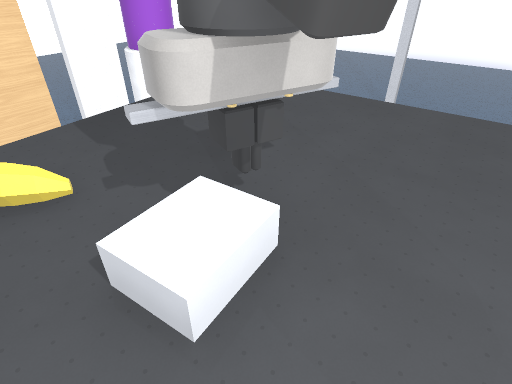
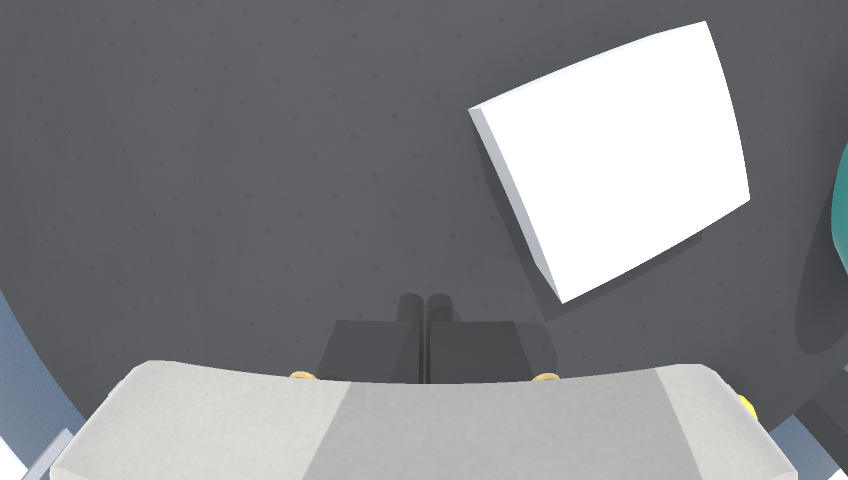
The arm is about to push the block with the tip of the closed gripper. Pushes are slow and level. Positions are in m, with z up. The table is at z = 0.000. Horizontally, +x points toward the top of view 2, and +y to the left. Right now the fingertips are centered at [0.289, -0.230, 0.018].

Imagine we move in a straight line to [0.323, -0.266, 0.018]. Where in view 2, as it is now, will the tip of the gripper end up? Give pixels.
[570, 196]

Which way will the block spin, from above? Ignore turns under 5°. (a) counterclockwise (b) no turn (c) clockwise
b
